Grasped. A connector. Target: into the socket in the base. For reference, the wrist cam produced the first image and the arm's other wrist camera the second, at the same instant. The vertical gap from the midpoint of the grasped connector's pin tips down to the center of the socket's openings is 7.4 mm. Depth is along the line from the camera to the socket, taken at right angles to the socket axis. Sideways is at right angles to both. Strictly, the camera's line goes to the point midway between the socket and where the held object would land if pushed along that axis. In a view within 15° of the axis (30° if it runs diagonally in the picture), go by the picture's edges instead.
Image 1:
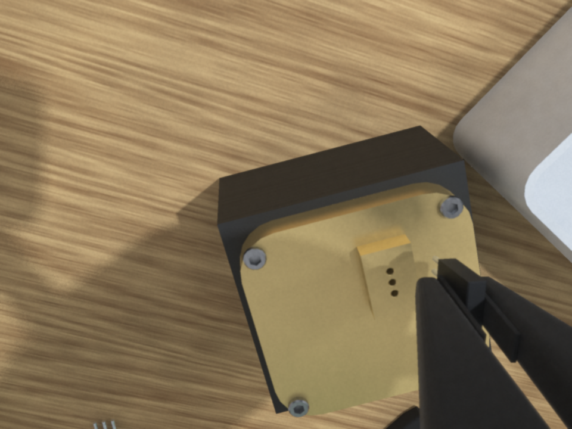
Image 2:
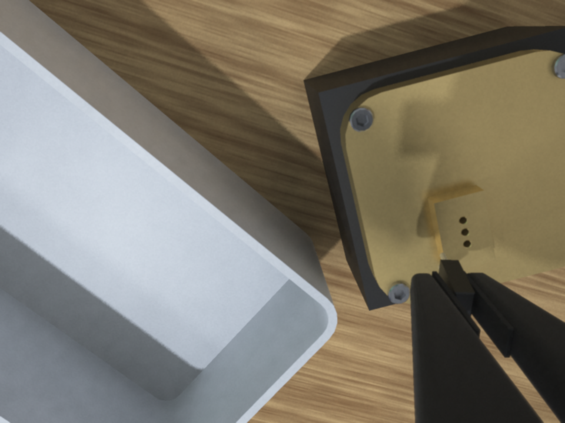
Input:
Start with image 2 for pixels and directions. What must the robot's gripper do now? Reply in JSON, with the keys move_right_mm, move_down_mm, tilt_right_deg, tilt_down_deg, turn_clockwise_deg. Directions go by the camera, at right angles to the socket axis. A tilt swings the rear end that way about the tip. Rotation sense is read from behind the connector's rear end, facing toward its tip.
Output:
{"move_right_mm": 8.6, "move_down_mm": -6.9, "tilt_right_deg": 5, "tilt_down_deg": -6, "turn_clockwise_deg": -15}
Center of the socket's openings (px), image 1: (392, 282)
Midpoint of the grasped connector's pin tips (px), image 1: (433, 271)
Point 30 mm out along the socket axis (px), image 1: (424, 343)
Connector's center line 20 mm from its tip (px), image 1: (468, 300)
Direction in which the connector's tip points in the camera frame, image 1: [-0.17, -0.25, 0.95]
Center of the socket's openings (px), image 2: (465, 232)
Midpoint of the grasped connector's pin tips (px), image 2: (440, 266)
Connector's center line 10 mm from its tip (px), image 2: (449, 285)
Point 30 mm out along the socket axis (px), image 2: (511, 274)
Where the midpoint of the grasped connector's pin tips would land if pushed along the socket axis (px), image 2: (432, 256)
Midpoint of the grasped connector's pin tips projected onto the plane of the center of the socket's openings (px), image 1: (425, 258)
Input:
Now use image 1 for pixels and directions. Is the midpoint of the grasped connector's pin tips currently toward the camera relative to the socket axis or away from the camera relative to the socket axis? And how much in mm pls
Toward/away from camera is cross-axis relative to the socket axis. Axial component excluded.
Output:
Toward, 1.3 mm
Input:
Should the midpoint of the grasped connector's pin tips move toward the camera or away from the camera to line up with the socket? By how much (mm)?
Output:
Away, 1.3 mm
